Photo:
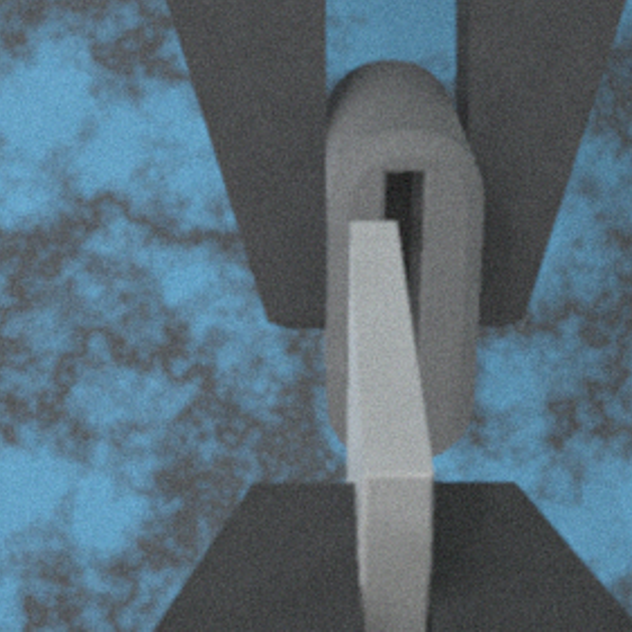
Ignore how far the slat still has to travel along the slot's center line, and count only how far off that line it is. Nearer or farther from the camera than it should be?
nearer
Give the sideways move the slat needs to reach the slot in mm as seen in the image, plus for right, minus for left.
+4 mm
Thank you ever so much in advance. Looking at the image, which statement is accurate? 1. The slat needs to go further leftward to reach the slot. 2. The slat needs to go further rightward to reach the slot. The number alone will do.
2
